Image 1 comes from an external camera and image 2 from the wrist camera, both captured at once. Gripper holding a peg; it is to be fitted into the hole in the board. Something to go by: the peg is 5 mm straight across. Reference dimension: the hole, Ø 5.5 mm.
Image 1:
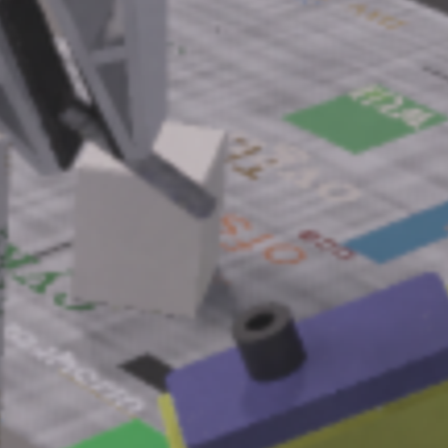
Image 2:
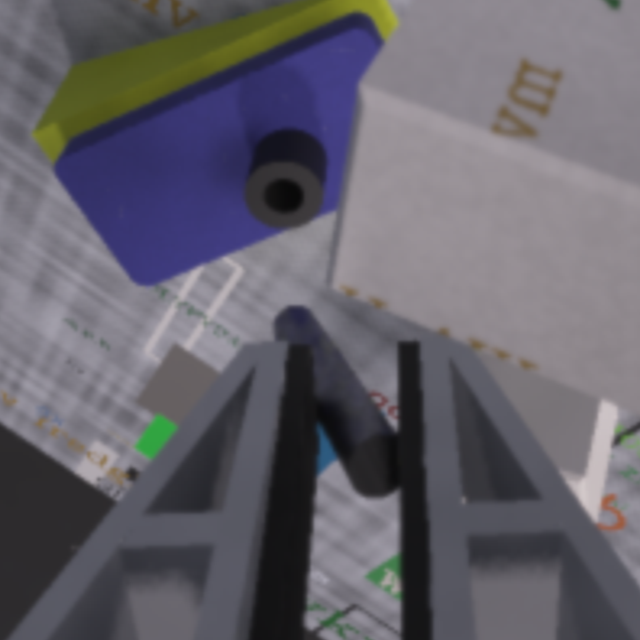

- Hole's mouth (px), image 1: x=260, y=321
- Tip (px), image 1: x=205, y=207
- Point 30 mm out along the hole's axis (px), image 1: x=202, y=171
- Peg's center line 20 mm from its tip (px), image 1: x=124, y=147
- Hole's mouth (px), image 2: x=283, y=196
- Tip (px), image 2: x=294, y=326
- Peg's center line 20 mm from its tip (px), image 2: x=335, y=394
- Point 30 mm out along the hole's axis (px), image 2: x=253, y=361
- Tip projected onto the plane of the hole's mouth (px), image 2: x=309, y=214
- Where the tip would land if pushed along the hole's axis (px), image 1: x=246, y=313

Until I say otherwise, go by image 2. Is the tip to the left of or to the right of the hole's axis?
Right

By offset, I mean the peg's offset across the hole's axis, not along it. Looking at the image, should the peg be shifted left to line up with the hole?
Yes

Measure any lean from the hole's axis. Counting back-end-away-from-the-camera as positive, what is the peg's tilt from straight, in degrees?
-26 degrees

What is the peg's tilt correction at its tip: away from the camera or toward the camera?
The tip needs 26° toward the camera.

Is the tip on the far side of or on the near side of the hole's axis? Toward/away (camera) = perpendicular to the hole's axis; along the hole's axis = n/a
Far side

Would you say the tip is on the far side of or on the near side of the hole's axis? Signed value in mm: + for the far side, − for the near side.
2.3

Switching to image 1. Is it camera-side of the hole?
No.
